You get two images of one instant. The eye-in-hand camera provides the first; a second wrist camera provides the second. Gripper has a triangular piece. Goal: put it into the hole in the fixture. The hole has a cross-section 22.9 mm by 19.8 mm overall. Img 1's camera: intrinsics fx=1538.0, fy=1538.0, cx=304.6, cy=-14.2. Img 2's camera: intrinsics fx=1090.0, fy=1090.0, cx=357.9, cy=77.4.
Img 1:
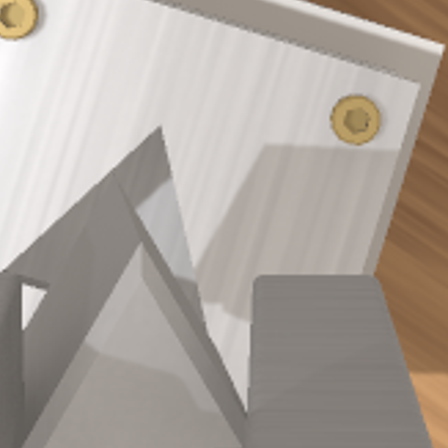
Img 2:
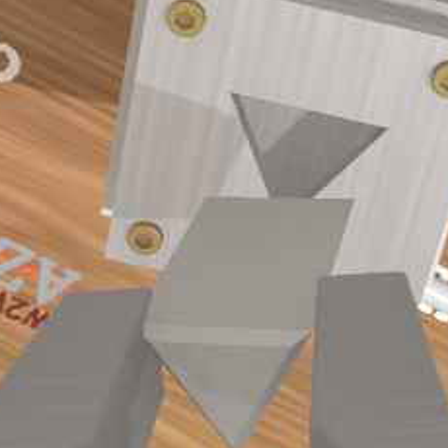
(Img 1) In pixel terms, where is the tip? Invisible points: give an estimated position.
(112, 291)

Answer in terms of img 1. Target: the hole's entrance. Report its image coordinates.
(122, 246)

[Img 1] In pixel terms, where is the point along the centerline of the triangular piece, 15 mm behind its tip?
(125, 338)

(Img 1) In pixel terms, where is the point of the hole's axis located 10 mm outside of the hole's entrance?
(118, 265)

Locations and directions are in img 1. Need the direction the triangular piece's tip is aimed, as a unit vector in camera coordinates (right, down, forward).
[-0.19, -0.06, 0.98]

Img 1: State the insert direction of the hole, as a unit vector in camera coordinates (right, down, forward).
[-0.08, -0.02, 1.00]

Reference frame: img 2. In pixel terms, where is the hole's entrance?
(299, 150)

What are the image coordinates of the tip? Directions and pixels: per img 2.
(285, 231)

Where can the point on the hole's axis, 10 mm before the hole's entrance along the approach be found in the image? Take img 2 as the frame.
(293, 185)

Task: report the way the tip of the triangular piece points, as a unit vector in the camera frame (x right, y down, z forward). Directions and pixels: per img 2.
[0.15, -0.37, 0.92]

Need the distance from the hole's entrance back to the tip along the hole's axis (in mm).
21.7

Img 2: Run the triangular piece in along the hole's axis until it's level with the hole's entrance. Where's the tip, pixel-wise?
(299, 151)

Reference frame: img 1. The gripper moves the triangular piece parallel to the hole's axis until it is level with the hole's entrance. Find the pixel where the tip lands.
(122, 246)

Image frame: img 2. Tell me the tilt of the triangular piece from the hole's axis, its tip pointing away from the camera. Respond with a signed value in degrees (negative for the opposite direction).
1

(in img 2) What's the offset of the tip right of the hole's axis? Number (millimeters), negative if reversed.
0.0

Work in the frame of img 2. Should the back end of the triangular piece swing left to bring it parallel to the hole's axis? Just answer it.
No

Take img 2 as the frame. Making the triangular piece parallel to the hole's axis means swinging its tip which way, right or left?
Left

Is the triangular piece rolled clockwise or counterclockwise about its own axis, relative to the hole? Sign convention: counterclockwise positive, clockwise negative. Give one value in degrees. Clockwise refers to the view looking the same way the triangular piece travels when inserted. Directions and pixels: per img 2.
17

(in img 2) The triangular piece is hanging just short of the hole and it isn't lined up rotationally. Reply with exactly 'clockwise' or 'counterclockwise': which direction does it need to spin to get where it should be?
clockwise
